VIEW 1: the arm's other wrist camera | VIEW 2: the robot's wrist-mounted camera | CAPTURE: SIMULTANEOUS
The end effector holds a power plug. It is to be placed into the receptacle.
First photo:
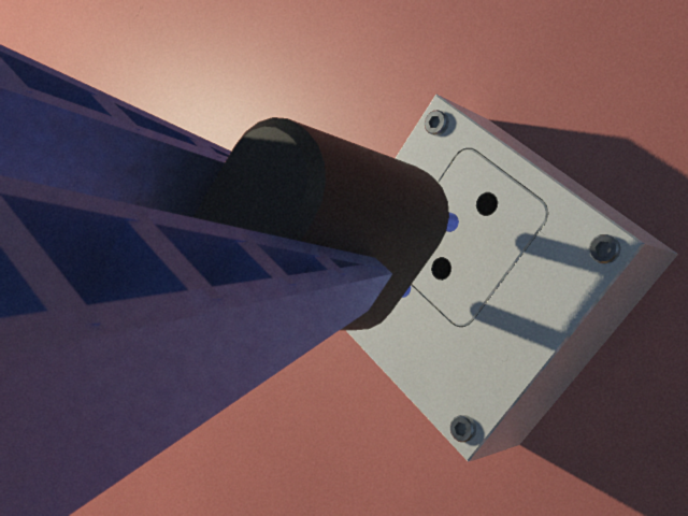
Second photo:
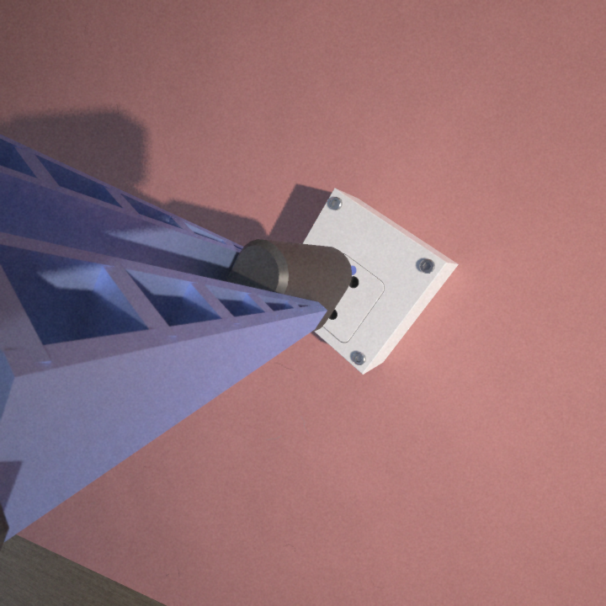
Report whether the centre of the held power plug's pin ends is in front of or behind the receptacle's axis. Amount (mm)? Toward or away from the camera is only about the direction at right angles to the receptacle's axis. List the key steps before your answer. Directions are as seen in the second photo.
The second photo: tip at (341,287), receptacle at (342,298)
The first photo: tip at (427,256), receptacle at (463,236)
Let g be the gap along the axis, d the offset away from the second photo's camera, and s the offset downward in the second photo
s ≈ -4.9 mm
In the second photo it looks 0.0 mm out along the axis: 0.43 g + 0.9 d + 0.03 s = 0.0
In the first photo it looks 7.3 mm out along the axis: 0.48 g - 0.85 d + 0.23 s = 7.3
Solving: g = 9.7 mm, d = -4.5 mm
Answer: in front, 4.5 mm
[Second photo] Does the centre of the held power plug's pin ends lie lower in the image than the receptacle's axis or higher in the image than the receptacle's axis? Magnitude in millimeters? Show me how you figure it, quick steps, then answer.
Tip at (341,287), receptacle at (342,298)
Gap along the axis ≈ 9.7 mm
Pushed straight in, it lands at (350,287)
Its miss has a component of 10.4 px toward the top of the picture
Scale that way ≈ 2.12 px/mm
Offset = 10.4 / 2.12 = 4.9 mm
Answer: higher, 4.9 mm
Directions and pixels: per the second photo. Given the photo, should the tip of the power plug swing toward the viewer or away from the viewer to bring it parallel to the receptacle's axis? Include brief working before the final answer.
Tip at (341,287)
30 mm back along its center line: (304,291)
If it were straight, that would be at (307,290)
The difference has a component of 3.1 px away from the viewer
At about 2.27 px/mm, that's 3.1 / 2.27 = 1.4 mm
Its back end leans asin(1.4 / 30) = 3° that way, so its tip points toward the viewer
Answer: away
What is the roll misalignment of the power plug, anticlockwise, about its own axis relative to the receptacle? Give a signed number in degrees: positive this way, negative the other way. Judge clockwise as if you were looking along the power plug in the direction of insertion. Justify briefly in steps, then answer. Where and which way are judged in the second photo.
Across its tip, its midline runs from (328,308) to (355,266)
Matched to the receptacle, that would run from (328,308) to (355,266)
So it's rolled about 0°
Answer: 0
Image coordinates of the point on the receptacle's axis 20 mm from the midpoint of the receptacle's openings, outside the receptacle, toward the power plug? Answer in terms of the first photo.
(419,228)
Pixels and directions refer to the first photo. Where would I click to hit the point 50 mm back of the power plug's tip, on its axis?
(289,233)
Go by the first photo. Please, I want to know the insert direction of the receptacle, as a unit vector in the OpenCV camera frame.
[0.60, 0.07, 0.79]
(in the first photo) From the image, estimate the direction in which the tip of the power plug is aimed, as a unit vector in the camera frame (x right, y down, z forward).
[0.57, 0.07, 0.82]
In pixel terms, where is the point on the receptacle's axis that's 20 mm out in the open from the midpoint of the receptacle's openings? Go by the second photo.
(322,301)
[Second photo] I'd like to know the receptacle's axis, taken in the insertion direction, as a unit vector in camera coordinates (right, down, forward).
[0.52, -0.07, 0.85]
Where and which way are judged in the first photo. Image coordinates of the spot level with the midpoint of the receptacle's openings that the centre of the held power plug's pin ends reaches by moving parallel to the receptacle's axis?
(447,259)
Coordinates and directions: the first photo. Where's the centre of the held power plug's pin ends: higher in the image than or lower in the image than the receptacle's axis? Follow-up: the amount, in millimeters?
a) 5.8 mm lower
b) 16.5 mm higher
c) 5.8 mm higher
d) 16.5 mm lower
a
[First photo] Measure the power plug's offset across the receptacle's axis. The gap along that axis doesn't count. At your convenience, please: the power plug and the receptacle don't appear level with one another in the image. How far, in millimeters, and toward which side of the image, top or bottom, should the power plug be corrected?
Toward the top, 5.8 mm
